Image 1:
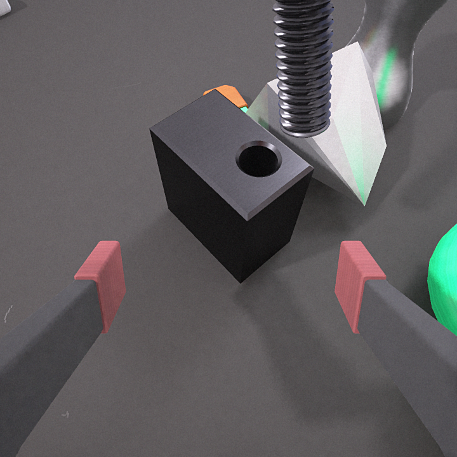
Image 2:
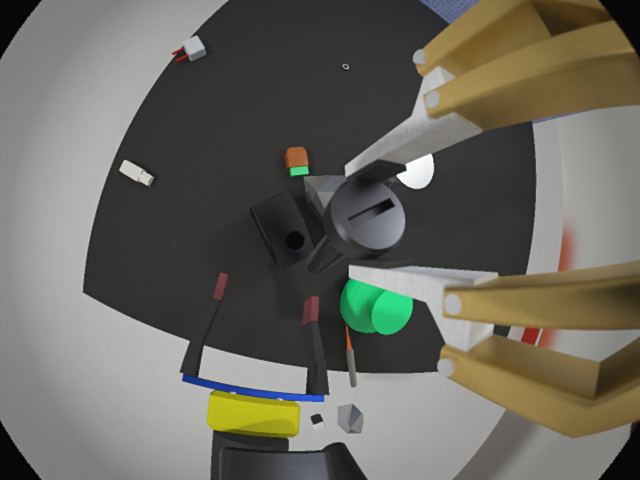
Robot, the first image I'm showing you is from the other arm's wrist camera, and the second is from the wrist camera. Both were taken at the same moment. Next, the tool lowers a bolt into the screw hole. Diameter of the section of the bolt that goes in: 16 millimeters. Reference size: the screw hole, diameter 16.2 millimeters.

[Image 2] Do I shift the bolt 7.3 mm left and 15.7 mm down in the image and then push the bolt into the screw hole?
Not yet. That move goes the wrong way. Swing the bolt's rear end 4 degrees right and 20 degrees down in the image, pivoting on its tip. Shift the bolt 7.3 mm left and 15.7 mm up in the image. Then slide it straight in.

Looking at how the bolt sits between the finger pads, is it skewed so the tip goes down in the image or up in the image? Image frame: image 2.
down

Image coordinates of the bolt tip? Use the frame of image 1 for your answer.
(304, 126)

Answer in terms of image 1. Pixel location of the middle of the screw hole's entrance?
(258, 158)

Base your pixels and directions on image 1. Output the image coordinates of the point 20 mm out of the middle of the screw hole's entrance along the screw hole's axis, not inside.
(263, 122)

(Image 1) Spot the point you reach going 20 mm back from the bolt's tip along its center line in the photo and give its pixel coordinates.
(303, 61)

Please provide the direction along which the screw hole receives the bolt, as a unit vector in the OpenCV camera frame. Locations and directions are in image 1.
[-0.02, 0.48, 0.88]

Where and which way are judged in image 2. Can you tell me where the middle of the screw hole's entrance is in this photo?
(295, 241)

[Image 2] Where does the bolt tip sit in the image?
(314, 264)

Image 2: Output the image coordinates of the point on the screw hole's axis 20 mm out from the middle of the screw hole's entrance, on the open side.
(301, 242)

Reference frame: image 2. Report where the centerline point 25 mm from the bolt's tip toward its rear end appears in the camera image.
(322, 257)

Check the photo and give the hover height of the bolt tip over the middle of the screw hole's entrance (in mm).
31.8

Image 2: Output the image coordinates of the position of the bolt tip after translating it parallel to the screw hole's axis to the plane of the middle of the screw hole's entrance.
(304, 258)

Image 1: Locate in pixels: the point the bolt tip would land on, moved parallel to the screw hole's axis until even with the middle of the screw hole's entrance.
(289, 184)
